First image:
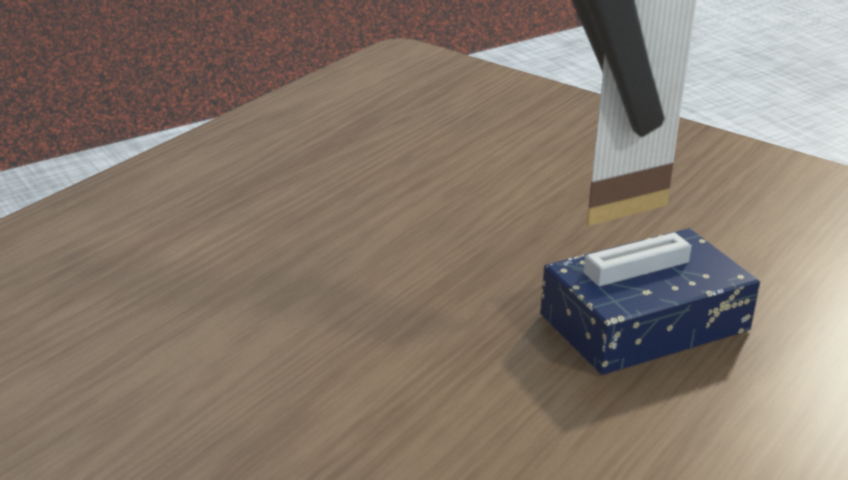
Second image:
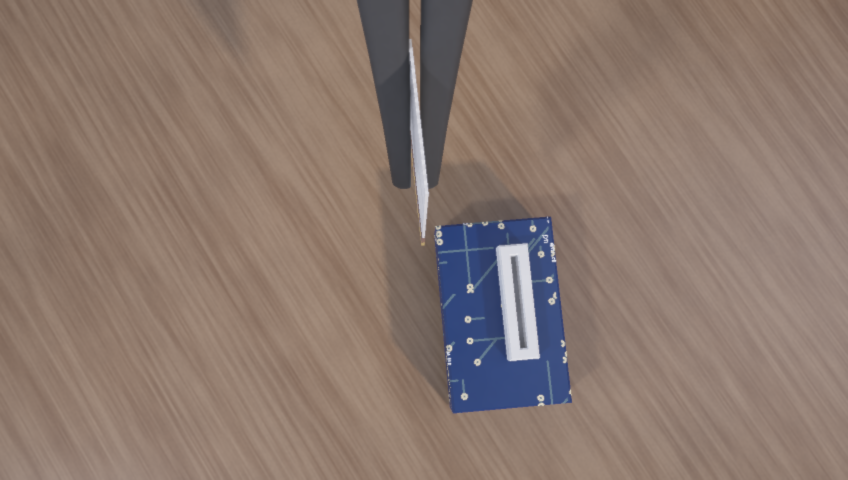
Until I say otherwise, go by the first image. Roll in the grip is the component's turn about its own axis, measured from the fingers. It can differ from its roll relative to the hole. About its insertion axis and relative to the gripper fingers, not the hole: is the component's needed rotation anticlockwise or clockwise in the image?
clockwise

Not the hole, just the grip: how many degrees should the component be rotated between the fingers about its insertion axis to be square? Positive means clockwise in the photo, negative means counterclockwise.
5.9°

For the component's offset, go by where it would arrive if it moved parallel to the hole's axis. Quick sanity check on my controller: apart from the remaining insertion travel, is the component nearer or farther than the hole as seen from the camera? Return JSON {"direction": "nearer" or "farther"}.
{"direction": "nearer"}

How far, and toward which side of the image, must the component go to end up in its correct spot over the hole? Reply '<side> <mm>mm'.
right 3.4mm

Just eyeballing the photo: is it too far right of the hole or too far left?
It's too far left.
